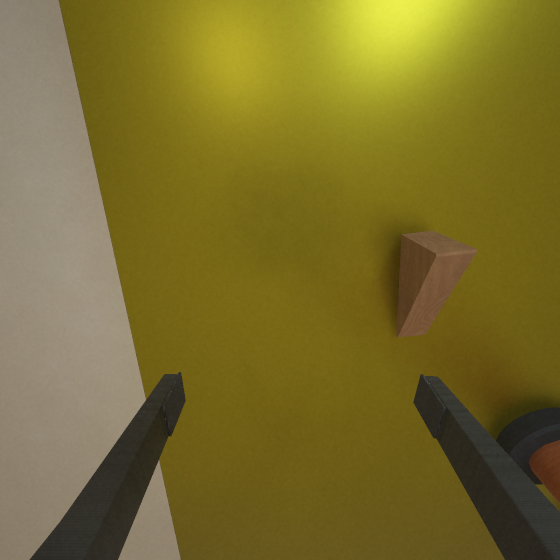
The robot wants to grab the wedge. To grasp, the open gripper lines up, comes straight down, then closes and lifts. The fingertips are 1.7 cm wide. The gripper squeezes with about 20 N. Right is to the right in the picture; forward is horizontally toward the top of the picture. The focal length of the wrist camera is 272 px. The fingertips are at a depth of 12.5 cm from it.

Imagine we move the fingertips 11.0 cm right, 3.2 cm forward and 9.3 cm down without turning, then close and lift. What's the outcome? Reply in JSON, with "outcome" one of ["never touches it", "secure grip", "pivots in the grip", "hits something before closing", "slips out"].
{"outcome": "secure grip"}

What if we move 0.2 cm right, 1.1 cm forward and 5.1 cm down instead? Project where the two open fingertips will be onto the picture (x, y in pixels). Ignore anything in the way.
(212, 310) and (385, 312)
